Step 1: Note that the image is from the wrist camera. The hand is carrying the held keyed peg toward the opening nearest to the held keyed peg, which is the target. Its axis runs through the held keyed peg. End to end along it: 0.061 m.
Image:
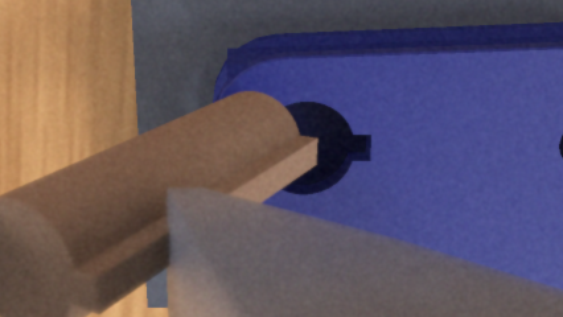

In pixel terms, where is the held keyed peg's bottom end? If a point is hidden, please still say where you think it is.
(254, 140)
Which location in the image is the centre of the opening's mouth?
(304, 149)
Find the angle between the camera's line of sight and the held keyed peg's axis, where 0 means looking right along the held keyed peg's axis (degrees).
32°
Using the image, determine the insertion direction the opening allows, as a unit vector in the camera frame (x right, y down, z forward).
[0.14, -0.31, 0.94]
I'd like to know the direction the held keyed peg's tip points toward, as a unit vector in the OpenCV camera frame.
[0.60, -0.29, 0.75]
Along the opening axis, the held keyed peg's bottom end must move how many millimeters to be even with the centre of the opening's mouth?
10 mm
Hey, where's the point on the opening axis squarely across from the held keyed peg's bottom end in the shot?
(309, 164)
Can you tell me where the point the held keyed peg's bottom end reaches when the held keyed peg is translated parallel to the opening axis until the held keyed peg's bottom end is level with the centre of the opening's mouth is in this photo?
(253, 126)
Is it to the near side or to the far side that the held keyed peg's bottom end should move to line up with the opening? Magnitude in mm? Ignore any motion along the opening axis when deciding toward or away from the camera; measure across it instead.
Far side, 7 mm
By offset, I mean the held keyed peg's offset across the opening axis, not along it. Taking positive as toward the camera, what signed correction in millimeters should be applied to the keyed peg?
-7 mm
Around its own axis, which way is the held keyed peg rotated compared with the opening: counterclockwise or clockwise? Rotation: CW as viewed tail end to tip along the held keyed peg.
Clockwise
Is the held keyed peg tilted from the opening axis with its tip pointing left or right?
Right
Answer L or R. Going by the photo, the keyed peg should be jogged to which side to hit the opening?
R
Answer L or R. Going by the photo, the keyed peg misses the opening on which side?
L
